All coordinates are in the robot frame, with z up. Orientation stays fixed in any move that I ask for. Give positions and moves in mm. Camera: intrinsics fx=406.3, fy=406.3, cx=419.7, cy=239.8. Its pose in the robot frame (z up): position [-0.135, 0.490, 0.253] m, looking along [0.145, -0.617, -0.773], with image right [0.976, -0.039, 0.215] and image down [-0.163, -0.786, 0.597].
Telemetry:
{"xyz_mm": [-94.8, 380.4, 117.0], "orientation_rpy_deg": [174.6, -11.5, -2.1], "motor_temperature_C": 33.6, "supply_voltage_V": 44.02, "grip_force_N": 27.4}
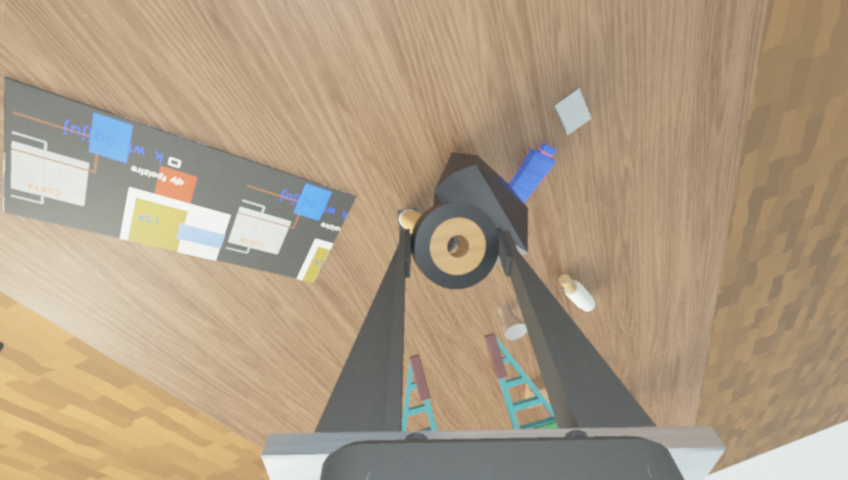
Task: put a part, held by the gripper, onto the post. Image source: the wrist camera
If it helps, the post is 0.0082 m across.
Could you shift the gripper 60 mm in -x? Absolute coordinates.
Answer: [-154.8, 380.4, 117.0]
